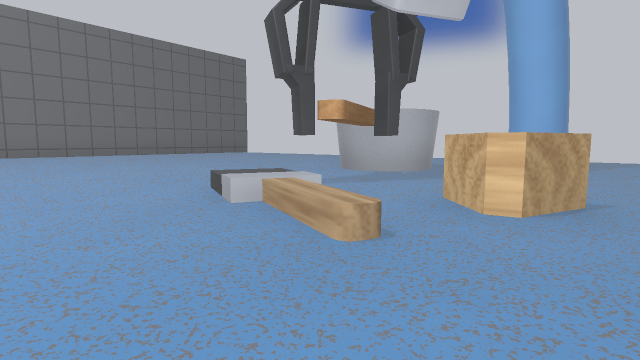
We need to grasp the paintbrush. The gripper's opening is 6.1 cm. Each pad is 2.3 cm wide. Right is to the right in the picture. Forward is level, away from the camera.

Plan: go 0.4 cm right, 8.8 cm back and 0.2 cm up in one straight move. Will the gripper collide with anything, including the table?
No.
